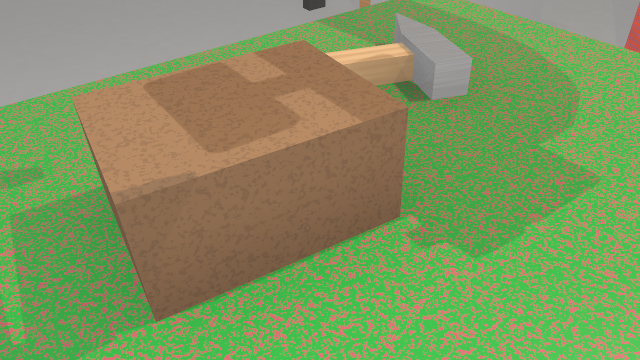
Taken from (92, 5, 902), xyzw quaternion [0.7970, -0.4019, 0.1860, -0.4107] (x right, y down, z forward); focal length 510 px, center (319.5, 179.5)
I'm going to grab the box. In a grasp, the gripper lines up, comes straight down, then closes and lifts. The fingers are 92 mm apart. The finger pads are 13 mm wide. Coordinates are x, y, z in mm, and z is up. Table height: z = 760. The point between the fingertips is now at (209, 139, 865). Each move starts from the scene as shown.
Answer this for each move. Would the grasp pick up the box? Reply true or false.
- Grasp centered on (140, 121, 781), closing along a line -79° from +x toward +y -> false
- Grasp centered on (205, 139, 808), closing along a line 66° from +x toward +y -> true
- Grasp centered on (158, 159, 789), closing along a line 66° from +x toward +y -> true
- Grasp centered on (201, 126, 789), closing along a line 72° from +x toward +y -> false
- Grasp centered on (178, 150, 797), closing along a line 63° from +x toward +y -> true
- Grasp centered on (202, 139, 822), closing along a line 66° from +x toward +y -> false
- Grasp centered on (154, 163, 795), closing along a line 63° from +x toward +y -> false
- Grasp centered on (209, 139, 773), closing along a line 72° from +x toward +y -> true
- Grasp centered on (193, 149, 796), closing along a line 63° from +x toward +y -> true
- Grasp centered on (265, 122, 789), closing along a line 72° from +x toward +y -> false
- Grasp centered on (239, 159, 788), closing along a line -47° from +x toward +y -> false
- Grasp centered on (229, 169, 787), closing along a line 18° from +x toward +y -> false
